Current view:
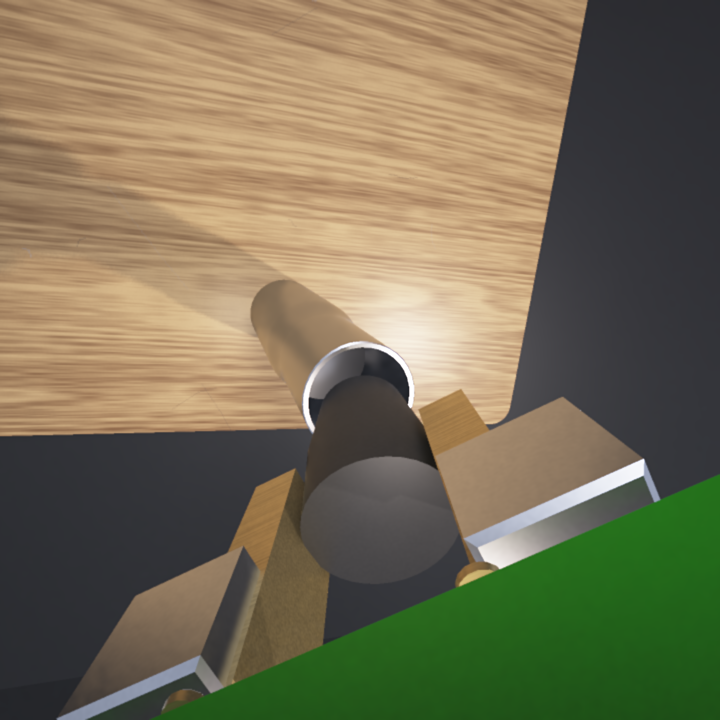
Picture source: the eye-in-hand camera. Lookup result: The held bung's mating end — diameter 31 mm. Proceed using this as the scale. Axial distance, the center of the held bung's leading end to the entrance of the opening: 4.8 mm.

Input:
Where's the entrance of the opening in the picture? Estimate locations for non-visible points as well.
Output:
[360, 399]
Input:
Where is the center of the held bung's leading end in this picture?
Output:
[362, 413]
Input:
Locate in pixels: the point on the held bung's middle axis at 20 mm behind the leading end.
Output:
[369, 454]
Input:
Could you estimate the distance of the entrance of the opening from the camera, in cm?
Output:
14.0 cm
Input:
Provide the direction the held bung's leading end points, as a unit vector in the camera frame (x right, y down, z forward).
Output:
[-0.09, -0.41, 0.91]
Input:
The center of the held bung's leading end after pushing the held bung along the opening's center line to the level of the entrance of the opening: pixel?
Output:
[357, 407]
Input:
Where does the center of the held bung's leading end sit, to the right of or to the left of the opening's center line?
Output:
left
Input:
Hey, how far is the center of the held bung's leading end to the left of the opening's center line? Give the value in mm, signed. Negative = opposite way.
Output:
1
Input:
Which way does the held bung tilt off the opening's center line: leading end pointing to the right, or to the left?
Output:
right
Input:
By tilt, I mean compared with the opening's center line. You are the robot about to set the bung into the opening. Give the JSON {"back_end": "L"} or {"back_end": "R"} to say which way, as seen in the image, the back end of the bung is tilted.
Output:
{"back_end": "L"}
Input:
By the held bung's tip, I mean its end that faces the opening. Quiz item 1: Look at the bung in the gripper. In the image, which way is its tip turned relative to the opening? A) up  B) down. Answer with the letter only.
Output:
A
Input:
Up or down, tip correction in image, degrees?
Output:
Down 8°
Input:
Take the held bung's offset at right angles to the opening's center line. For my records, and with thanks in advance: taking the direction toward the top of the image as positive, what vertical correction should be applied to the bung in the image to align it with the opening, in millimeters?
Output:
+3 mm
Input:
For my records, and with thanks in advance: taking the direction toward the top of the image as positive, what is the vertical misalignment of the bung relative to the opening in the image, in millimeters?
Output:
-3 mm
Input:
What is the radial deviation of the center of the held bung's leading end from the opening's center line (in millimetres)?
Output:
3
